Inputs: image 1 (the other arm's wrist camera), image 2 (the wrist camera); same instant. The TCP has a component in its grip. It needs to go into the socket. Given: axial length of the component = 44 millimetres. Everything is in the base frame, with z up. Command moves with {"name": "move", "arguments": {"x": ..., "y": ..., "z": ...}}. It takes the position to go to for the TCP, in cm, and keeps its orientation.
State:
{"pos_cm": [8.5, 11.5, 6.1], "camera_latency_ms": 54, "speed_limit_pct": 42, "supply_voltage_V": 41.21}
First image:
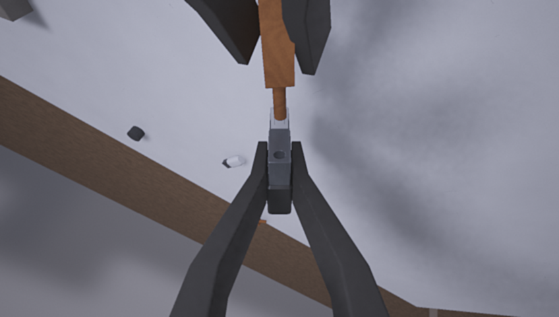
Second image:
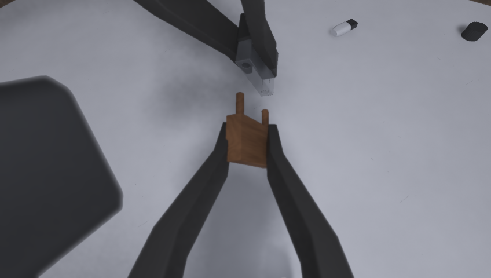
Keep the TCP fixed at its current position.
{"name": "move", "arguments": {"x": 8.5, "y": 11.5, "z": 6.1}}

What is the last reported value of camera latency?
54 ms
